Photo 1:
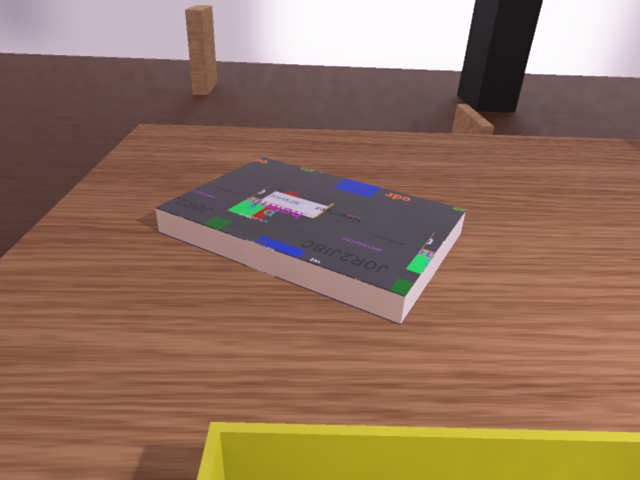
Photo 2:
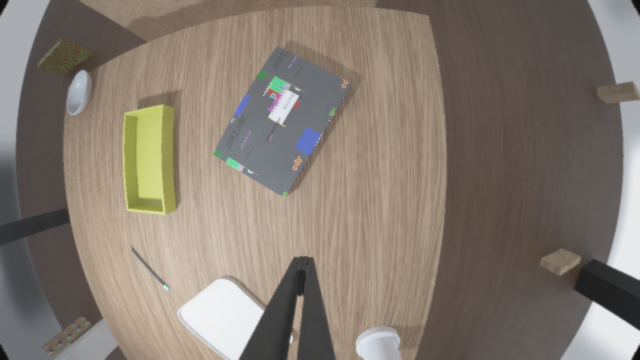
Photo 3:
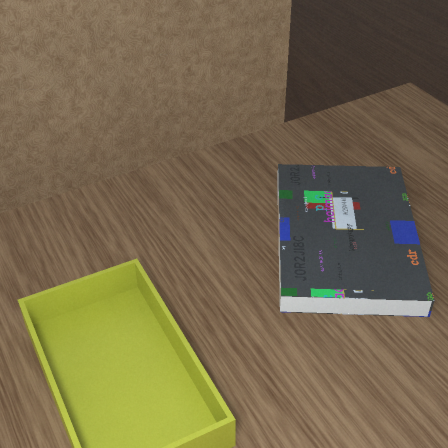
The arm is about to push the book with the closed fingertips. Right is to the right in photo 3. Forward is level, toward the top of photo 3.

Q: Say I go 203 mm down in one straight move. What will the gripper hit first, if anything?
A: Nothing
